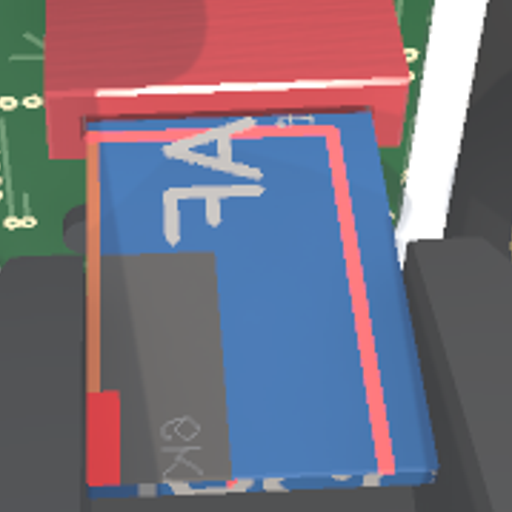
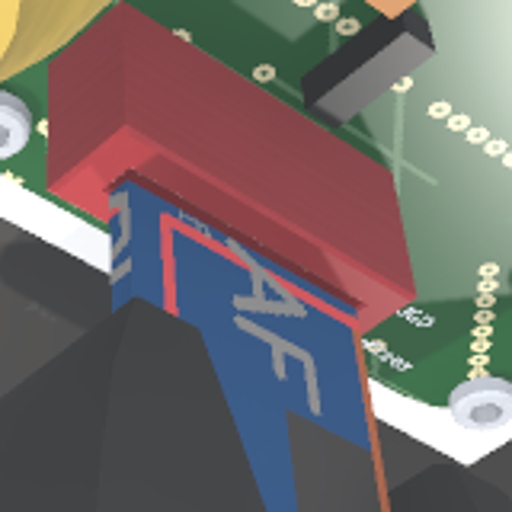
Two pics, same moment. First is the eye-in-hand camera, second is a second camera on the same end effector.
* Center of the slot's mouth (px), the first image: (227, 122)
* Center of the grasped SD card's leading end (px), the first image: (229, 123)
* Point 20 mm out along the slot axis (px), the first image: (248, 328)
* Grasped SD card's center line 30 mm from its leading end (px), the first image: (260, 457)
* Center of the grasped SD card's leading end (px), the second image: (237, 252)
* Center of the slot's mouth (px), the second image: (239, 249)
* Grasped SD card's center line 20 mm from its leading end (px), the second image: (261, 485)
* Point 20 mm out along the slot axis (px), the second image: (262, 481)
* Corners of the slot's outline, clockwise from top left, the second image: (106, 189), (130, 171), (362, 305), (339, 321)
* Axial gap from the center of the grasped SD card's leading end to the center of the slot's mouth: 0.0 cm
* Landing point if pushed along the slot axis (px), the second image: (237, 249)
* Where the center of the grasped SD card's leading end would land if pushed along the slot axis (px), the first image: (229, 121)
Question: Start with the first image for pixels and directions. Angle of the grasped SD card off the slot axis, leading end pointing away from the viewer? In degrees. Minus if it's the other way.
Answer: 0.1
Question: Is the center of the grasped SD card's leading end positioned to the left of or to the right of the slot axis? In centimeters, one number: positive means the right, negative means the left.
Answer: 0.0
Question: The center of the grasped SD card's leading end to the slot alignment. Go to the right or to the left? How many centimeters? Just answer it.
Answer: 0.0 cm
